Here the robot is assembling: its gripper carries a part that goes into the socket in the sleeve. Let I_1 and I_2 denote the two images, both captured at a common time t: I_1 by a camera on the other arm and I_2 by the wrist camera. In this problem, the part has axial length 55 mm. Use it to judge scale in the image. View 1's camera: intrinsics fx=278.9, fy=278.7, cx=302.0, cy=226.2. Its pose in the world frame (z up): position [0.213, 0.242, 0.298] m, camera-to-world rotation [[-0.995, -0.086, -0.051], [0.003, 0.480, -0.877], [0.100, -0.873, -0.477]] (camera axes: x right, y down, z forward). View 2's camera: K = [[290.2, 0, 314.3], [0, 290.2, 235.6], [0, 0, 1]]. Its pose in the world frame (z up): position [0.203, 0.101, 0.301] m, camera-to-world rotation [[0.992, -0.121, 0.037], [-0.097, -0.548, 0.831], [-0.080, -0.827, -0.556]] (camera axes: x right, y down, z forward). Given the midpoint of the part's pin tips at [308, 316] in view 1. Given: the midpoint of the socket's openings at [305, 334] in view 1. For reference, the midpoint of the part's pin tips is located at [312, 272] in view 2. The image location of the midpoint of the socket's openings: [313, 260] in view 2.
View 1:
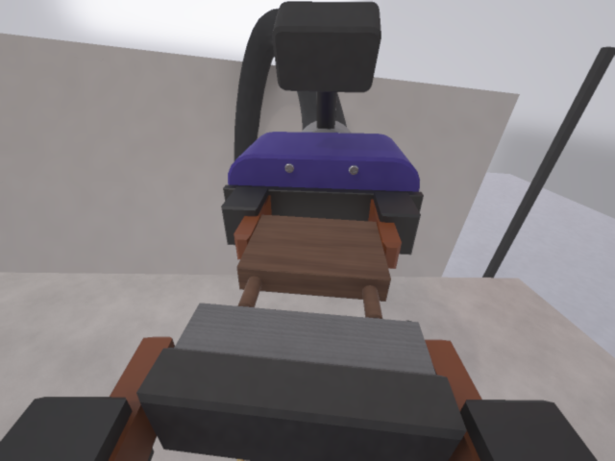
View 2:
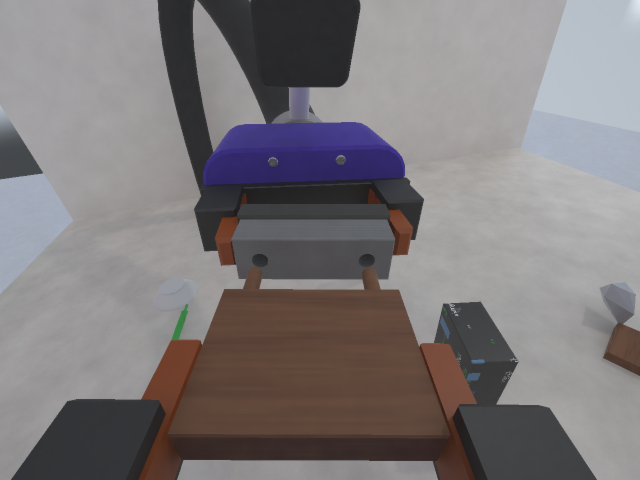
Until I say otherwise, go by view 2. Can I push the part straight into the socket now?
Yes. It's lined up and straight, so push it straight in.
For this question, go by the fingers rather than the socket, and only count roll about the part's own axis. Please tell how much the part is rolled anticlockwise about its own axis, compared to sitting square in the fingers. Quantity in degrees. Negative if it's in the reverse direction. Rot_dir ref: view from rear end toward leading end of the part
1
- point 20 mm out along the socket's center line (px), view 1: [310, 287]
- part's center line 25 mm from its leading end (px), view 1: [313, 266]
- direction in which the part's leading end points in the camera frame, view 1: [-0.10, 0.50, -0.86]
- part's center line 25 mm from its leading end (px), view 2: [311, 328]
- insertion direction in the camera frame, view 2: [0.00, -0.53, 0.85]
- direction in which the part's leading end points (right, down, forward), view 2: [0.00, -0.53, 0.85]
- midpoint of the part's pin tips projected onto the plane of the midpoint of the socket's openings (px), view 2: [312, 260]
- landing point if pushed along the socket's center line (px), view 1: [306, 334]
